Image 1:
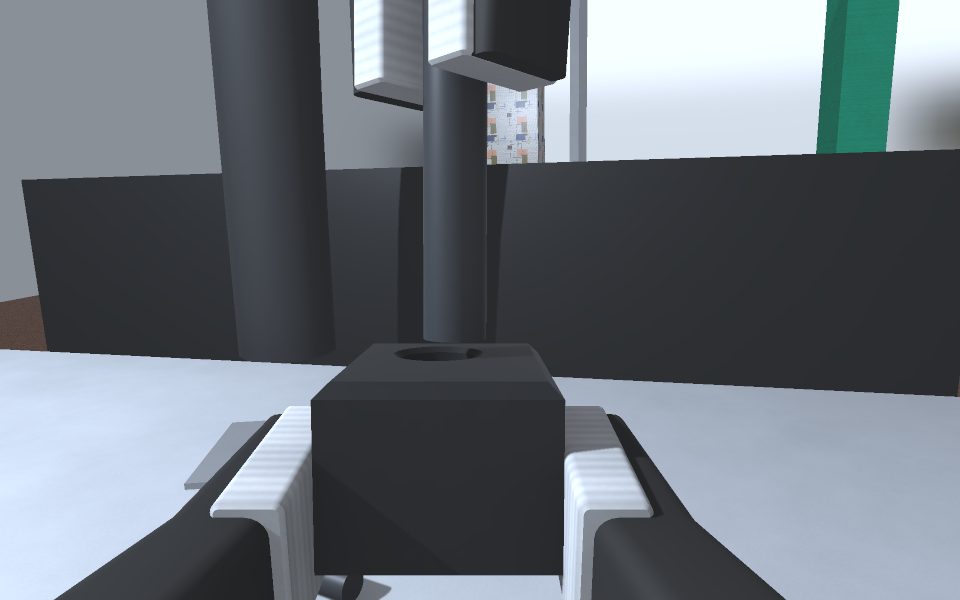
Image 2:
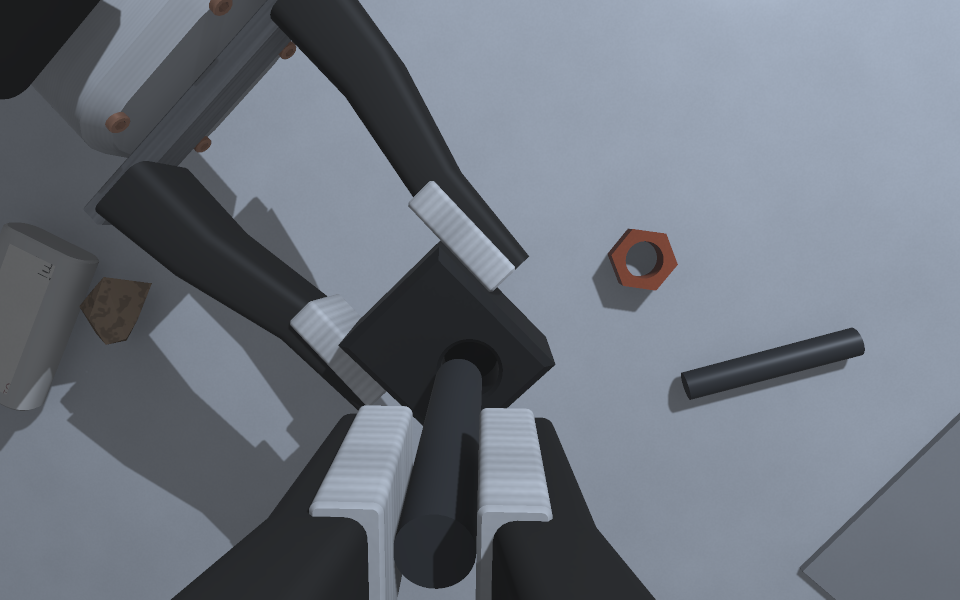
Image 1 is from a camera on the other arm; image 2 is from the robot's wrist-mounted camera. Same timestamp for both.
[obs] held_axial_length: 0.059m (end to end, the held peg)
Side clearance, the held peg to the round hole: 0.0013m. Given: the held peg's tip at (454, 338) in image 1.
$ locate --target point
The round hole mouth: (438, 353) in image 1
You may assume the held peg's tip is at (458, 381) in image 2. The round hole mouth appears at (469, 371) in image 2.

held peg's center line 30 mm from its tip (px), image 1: (455, 143)
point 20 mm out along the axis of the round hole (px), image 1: (438, 225)
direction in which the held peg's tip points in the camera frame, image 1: [0.00, 1.00, 0.08]
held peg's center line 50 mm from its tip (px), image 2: (440, 511)
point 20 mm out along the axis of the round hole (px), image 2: (466, 406)
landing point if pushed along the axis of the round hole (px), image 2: (459, 377)
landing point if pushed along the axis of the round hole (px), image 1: (454, 353)
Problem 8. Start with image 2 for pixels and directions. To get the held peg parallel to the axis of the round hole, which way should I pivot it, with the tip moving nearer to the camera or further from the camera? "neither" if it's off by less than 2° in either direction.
neither
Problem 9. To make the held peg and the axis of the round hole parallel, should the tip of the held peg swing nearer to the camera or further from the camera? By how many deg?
0°
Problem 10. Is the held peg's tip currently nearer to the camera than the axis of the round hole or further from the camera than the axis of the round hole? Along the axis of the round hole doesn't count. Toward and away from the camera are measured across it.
further
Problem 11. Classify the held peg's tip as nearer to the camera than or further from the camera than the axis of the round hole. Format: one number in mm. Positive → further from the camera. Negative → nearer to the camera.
2
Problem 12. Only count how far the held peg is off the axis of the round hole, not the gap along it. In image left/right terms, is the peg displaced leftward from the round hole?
Yes
